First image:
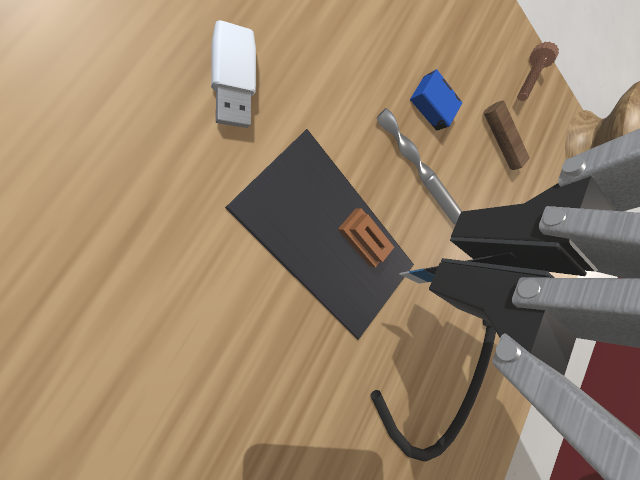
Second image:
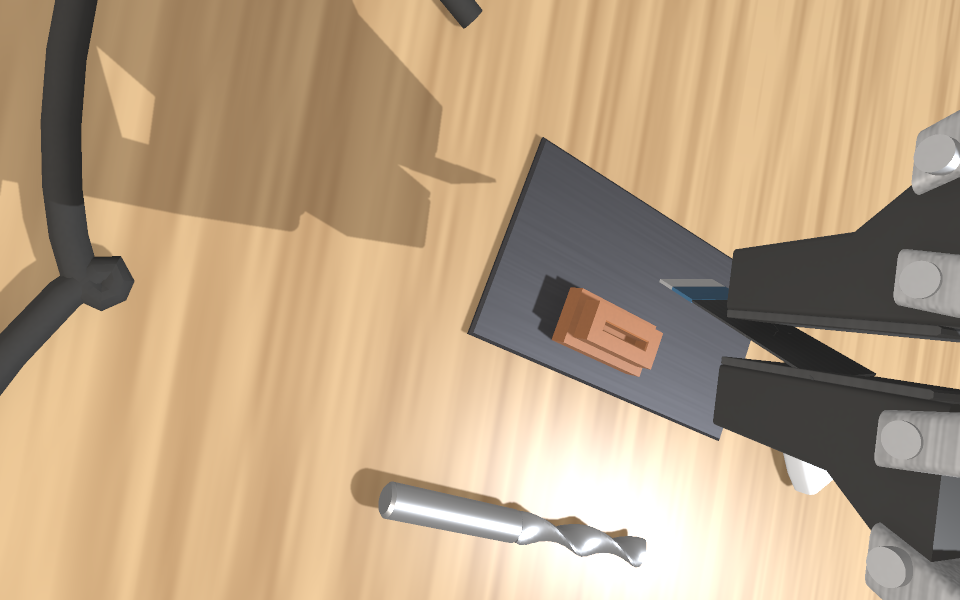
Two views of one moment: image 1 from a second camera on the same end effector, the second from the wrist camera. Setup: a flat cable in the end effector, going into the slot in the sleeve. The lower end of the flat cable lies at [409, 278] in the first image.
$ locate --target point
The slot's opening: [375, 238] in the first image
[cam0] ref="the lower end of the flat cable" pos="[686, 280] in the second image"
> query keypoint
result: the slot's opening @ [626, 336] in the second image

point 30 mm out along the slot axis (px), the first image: [427, 241]
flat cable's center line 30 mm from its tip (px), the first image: [491, 264]
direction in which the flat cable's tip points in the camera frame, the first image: [-0.64, 0.23, 0.73]
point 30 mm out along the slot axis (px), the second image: [734, 352]
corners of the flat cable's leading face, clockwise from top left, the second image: [660, 278], [711, 278], [711, 281], [659, 282]
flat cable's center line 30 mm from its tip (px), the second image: [804, 351]
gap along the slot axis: 22.2 mm
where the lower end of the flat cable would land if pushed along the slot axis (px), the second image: [611, 277]
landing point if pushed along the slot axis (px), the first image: [374, 271]

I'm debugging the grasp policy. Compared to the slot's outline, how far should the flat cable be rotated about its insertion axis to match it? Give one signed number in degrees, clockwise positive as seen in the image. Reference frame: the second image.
24°

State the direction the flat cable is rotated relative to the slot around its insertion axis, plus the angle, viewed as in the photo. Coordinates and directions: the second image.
counterclockwise, 24°

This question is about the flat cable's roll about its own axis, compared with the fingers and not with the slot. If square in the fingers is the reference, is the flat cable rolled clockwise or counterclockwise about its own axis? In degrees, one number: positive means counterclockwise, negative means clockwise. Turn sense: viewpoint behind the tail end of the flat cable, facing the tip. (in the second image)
8

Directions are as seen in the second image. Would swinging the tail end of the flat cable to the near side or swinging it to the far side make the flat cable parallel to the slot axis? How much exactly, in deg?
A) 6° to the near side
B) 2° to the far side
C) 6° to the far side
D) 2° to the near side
C

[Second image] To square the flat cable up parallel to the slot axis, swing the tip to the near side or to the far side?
near side

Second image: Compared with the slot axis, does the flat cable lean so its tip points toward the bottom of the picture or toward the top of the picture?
up

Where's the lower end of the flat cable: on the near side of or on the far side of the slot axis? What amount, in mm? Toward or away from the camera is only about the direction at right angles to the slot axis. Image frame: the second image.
near side, 6.1 mm

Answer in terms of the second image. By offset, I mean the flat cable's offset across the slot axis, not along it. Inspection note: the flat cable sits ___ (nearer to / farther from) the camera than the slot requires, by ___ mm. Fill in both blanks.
Nearer to, 6.1 mm
